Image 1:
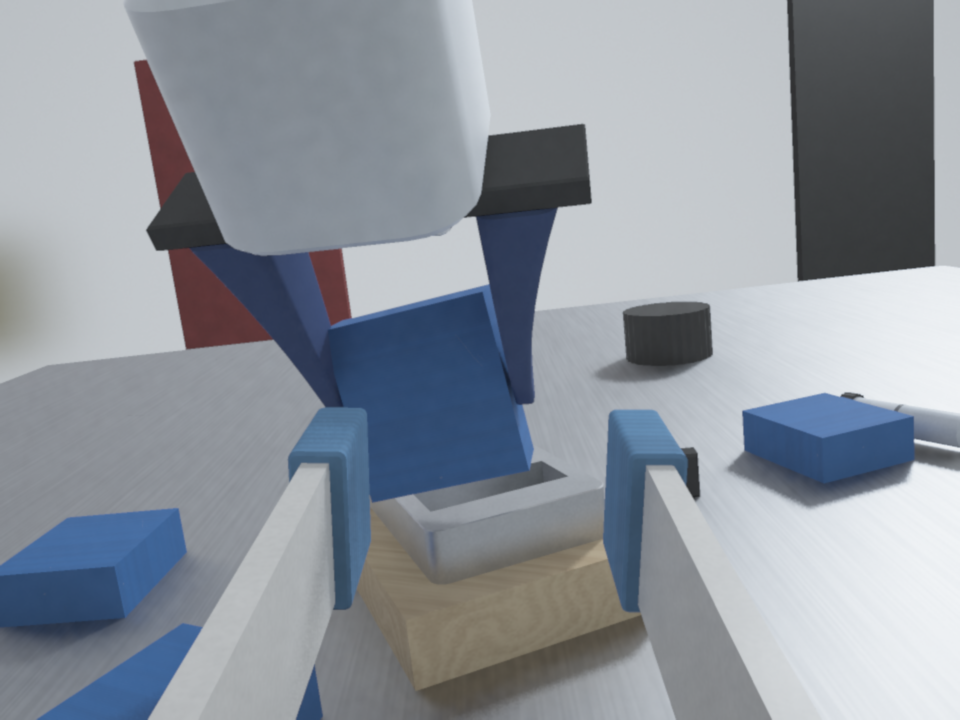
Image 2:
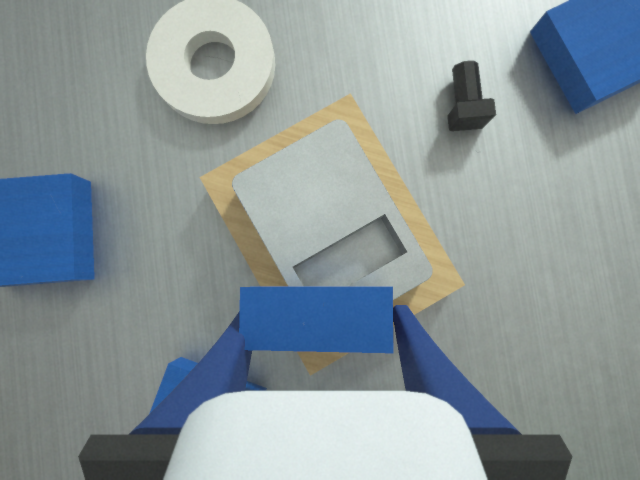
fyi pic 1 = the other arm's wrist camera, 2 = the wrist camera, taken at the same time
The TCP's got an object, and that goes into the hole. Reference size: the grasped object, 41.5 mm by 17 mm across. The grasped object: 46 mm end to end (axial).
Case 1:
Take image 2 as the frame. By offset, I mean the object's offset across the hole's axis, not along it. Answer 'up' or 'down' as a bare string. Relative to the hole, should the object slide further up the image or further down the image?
up
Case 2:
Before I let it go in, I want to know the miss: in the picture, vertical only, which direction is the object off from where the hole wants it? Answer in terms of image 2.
Down
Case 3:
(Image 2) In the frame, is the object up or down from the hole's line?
It's down from the line in the frame.
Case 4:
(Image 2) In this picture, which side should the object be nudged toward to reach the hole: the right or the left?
It should be nudged toward the right.
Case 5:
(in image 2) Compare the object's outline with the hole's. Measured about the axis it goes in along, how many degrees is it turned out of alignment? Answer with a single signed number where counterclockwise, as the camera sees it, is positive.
-29.8 degrees
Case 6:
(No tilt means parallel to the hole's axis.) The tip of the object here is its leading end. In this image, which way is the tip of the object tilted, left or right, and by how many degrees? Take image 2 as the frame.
Right, 8.4 degrees
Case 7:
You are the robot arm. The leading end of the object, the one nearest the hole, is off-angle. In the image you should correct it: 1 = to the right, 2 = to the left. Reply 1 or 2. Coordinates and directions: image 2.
2
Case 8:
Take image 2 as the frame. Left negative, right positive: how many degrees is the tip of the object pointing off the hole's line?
8.4°
